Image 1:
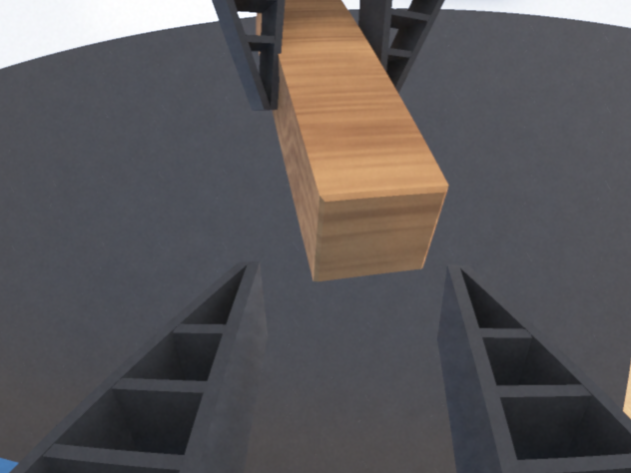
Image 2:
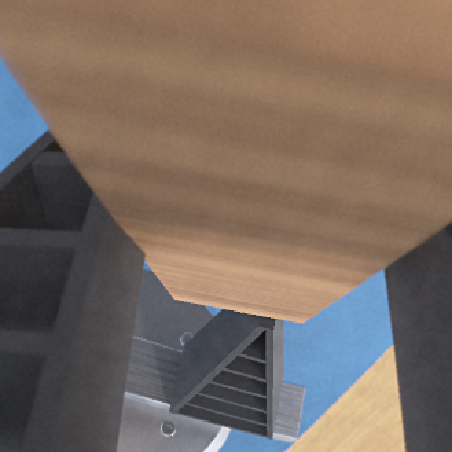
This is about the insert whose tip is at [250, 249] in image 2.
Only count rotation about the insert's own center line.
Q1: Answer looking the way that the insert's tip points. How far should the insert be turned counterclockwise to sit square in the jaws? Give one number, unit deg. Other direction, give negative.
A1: 9
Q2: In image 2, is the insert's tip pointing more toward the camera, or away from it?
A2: Away
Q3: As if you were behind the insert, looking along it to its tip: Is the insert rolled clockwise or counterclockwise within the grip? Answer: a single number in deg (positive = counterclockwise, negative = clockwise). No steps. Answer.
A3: -9
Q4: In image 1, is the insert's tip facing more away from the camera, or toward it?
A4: Toward
